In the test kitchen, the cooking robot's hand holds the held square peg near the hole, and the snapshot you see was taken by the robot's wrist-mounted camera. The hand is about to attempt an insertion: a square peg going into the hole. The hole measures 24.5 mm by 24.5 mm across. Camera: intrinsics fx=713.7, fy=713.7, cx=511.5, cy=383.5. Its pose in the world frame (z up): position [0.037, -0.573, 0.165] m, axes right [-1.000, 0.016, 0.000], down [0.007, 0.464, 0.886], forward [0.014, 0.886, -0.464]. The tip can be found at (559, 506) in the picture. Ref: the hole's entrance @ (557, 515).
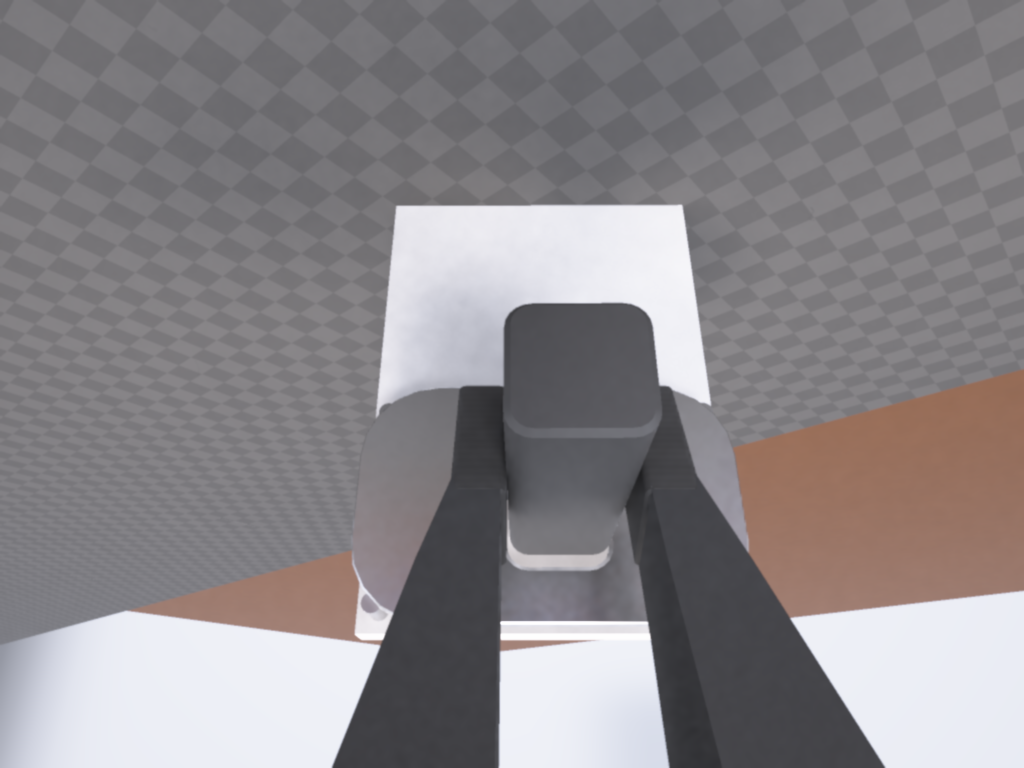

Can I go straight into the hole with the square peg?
Yes. It's lined up and straight, so guide it straight in.

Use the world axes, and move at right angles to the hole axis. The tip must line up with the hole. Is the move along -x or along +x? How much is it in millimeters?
0.0 mm

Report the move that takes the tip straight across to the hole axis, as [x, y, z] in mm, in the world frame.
[0.0, 0.0, -0.1]

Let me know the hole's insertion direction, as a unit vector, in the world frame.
[0.01, 1.00, 0.00]

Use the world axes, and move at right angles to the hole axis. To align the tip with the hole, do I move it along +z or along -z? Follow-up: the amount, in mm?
-z, 0.1 mm

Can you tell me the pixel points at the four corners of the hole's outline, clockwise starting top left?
(507, 468), (604, 468), (610, 566), (507, 566)

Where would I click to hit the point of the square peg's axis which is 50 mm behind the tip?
(572, 417)

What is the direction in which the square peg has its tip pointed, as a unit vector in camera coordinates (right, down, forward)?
[0.01, 0.46, 0.89]

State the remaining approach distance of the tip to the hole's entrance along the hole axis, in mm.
7.5 mm

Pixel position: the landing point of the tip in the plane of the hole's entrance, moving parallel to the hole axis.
(557, 516)

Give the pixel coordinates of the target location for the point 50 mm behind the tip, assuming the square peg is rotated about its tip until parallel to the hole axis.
(574, 417)

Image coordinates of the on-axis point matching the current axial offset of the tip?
(559, 506)
